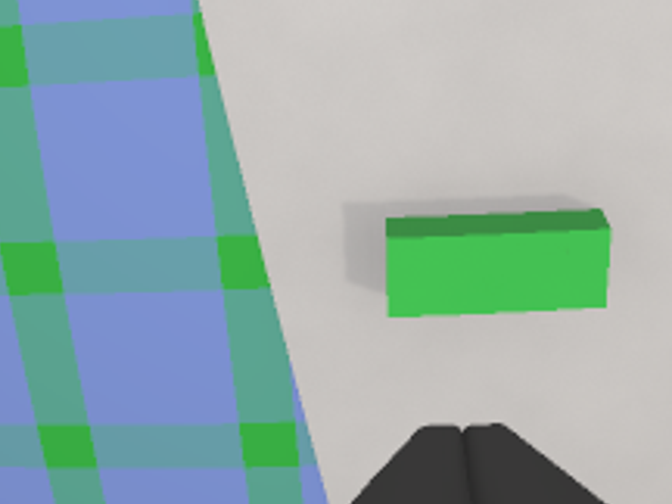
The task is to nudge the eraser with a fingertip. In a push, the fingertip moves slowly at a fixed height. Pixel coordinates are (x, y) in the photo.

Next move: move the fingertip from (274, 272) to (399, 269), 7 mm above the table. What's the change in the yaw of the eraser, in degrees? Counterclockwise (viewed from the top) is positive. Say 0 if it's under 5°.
0
